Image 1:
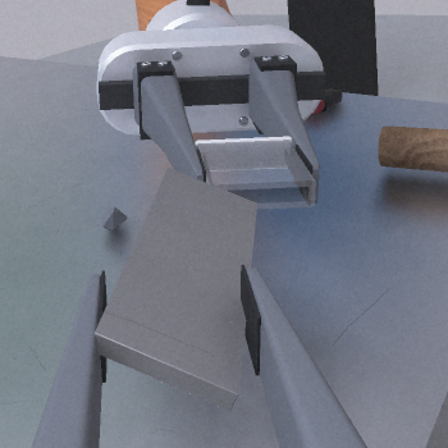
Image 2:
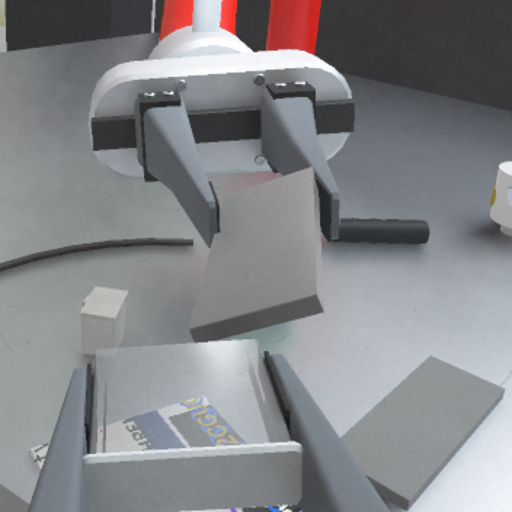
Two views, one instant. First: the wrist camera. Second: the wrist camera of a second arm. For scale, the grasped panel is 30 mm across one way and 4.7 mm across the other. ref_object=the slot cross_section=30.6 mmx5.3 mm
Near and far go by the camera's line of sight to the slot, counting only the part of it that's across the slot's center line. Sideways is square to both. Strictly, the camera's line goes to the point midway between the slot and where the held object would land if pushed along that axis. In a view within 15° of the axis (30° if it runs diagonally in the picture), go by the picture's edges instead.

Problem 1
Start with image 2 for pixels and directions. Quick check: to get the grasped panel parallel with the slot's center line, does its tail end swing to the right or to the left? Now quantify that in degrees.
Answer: 13 degrees left

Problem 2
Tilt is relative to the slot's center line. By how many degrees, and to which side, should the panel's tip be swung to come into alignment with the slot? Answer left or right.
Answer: 13 degrees, right

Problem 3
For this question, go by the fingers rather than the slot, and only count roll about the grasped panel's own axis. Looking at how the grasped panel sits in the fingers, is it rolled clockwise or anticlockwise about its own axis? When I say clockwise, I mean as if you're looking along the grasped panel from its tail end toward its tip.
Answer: Clockwise

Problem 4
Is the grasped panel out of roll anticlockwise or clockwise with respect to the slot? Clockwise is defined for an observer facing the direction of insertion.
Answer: Clockwise

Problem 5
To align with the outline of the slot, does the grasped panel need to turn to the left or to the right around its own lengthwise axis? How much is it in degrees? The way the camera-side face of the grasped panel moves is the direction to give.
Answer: 21 degrees right

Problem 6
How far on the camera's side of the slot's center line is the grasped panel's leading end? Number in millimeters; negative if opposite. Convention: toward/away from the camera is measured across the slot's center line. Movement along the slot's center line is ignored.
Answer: +2.5

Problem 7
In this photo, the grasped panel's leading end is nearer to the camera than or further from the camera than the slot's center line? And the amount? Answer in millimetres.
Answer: 2.5 mm nearer
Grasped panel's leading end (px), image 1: (209, 191)
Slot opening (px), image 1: (262, 196)
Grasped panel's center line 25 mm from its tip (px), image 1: (199, 228)
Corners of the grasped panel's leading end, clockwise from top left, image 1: (168, 167), (257, 202), (252, 215), (163, 179)
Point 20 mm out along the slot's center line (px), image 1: (275, 226)
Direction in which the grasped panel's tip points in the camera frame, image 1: [0.22, -0.31, 0.92]
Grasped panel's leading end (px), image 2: (254, 321)
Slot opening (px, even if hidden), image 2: (176, 363)
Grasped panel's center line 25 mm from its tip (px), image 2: (260, 269)
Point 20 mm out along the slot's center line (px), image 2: (170, 317)
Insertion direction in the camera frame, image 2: [0.00, 0.34, -0.94]
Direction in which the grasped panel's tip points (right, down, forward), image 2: [-0.23, 0.36, -0.90]
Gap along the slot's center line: 6.0 mm
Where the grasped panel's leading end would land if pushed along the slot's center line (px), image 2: (259, 335)
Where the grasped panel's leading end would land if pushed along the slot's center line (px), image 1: (207, 183)
